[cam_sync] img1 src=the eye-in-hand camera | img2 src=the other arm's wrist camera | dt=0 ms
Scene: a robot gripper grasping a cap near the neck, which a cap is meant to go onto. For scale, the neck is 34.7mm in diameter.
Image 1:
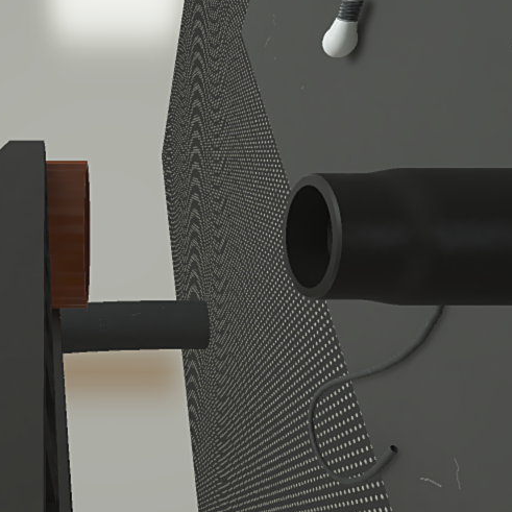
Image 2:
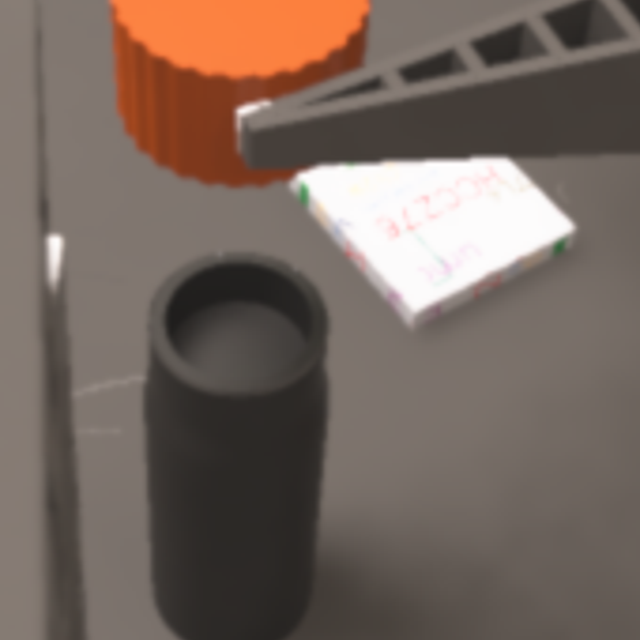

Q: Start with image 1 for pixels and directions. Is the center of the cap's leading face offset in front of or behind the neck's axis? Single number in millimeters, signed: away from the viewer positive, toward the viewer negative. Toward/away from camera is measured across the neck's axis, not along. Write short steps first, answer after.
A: Image 1: leading end at (87, 234), neck at (306, 236)
Image 2: leading end at (239, 96), neck at (238, 319)
Let g be the gap along the axis, d the offset away from image 1's camera, and s the offset downward in image 1
s ≈ -0.6 mm
In image 1 it looks 55.2 mm out along the axis: 0.91 g + 0.41 d = 55.2
In image 2 it looks 36.4 mm out along the axis: 0.6 g - 0.71 d - 0.36 s = 36.4
Solving: g = 60.6 mm, d = 0.2 mm
=> 0.2

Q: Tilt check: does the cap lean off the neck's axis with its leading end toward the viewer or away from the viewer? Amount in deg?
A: 0 degrees

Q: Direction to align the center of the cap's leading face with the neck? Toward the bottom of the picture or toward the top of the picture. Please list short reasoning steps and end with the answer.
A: Leading end at (87, 234), neck at (306, 236)
Gap along the axis ≈ 60.4 mm
Pushed straight on, it lands at (305, 234)
Its miss has a component of 2.3 px toward the top of the picture
Scale that way ≈ 3.62 px/mm
Offset = 2.3 / 3.62 = 0.6 mm
=> Down
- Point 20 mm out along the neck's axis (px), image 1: (234, 236)
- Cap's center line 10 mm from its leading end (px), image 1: (51, 234)
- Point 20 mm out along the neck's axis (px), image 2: (240, 252)
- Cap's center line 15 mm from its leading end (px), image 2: (240, 30)
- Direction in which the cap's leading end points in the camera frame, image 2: [-0.02, 0.66, 0.75]
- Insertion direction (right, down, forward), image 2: [-0.03, 0.66, 0.75]
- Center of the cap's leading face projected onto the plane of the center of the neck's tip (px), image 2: (234, 319)

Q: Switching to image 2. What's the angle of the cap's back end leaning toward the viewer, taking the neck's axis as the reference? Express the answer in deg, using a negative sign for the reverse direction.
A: 0

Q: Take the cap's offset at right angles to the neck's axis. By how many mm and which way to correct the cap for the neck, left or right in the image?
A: 0.8 mm right
